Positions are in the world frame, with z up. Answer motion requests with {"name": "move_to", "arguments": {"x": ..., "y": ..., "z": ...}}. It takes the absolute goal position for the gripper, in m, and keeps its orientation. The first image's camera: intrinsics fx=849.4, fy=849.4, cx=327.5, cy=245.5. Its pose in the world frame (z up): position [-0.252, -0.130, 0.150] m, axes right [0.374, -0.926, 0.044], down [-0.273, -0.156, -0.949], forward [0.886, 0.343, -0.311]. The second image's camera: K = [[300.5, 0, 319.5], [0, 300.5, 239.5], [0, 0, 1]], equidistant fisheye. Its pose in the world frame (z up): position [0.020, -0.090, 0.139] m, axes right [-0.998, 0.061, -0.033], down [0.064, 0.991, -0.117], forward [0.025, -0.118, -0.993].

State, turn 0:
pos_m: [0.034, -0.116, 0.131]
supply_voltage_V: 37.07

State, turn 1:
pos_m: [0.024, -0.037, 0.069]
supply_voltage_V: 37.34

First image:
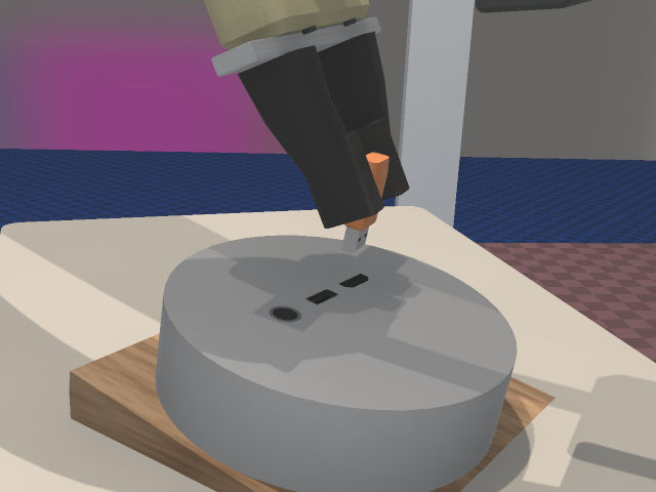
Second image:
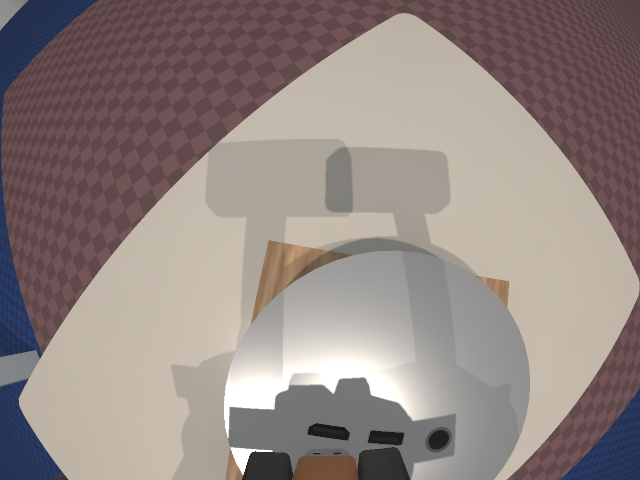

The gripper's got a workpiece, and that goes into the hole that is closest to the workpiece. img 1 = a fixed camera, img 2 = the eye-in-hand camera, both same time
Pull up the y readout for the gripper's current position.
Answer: -0.037 m
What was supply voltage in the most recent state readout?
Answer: 37.34 V
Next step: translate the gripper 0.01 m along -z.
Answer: {"name": "move_to", "arguments": {"x": 0.024, "y": -0.037, "z": 0.059}}
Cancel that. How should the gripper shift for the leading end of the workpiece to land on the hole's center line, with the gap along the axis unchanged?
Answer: {"name": "move_to", "arguments": {"x": 0.023, "y": -0.040, "z": 0.069}}
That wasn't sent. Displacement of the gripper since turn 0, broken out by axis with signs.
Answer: [-0.010, 0.079, -0.062]
